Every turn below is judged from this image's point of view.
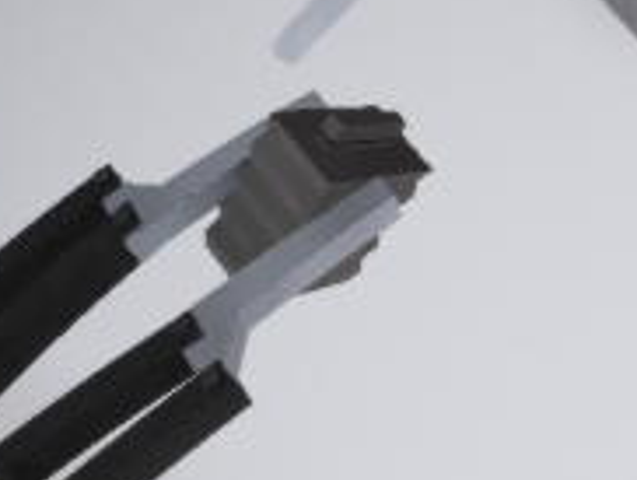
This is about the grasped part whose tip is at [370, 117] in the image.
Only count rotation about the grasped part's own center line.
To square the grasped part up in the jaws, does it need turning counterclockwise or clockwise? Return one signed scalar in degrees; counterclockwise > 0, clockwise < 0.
-9
